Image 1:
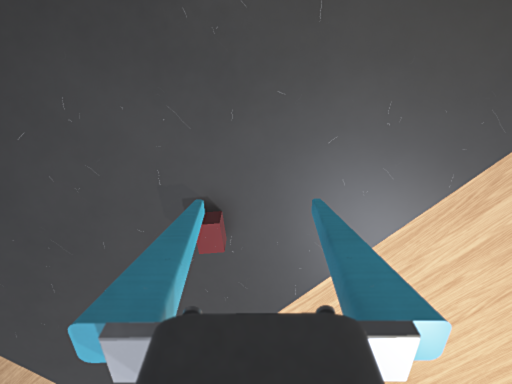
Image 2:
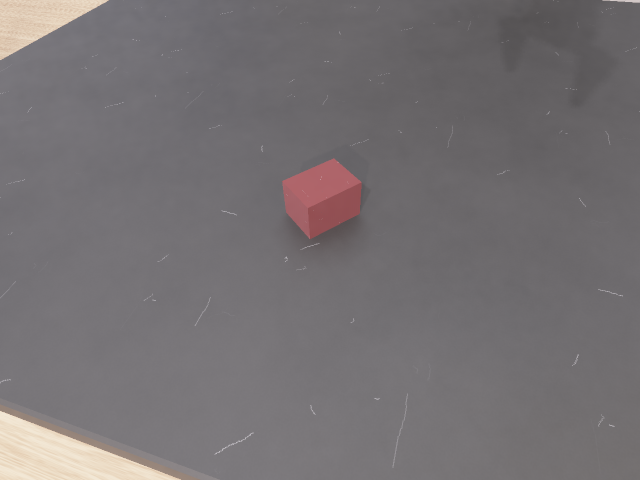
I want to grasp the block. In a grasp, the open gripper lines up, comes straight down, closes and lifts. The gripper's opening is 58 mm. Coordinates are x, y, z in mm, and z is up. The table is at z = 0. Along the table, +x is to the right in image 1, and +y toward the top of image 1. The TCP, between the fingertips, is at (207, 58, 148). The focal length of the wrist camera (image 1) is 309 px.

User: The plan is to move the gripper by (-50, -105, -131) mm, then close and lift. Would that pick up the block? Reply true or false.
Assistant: true

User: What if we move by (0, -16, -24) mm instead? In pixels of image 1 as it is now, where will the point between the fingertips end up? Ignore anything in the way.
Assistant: (257, 209)

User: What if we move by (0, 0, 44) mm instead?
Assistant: (258, 257)

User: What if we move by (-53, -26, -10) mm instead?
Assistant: (169, 235)

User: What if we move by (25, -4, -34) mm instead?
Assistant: (297, 186)
